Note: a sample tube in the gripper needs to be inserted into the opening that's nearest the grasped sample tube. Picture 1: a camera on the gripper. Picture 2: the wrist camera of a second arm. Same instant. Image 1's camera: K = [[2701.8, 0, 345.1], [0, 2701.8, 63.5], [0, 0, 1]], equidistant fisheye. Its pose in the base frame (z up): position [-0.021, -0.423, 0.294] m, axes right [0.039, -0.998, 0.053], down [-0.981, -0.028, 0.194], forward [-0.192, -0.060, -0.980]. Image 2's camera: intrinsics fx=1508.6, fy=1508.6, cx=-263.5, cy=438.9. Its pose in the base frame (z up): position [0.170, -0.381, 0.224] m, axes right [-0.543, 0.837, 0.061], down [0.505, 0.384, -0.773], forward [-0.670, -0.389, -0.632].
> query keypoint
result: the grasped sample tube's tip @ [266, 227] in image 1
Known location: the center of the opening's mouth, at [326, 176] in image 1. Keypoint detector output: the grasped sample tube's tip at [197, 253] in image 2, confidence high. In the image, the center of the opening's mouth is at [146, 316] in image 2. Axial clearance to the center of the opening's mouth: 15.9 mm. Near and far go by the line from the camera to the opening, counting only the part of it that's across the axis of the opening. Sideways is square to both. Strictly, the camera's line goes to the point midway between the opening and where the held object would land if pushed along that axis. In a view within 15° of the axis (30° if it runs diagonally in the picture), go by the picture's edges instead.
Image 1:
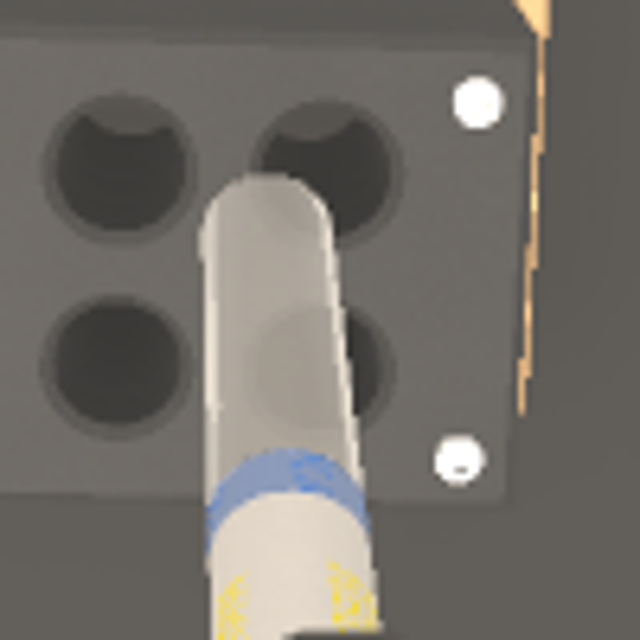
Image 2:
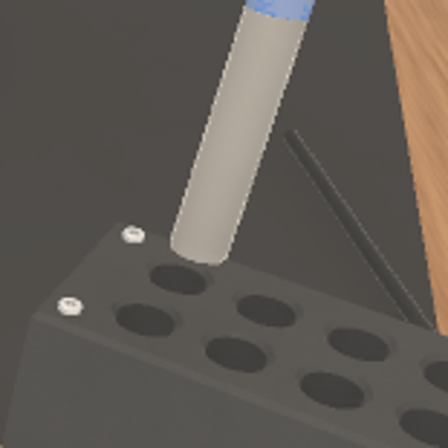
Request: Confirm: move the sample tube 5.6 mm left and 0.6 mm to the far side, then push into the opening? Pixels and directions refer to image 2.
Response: No. Swing the sample tube's back end 11 degrees to the near side, pivoting on its tip. Then make that move, and slide it straight in.
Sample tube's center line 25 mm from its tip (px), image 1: [277, 377]
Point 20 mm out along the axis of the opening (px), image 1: [338, 235]
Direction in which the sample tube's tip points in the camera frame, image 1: [-0.06, -0.38, 0.92]
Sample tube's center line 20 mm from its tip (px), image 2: [231, 148]
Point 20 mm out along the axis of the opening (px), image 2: [172, 225]
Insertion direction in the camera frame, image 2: [-0.06, 0.77, 0.63]
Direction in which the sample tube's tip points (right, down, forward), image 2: [-0.16, 0.86, 0.48]
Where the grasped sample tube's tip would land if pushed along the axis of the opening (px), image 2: [175, 325]
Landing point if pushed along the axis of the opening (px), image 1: [262, 181]
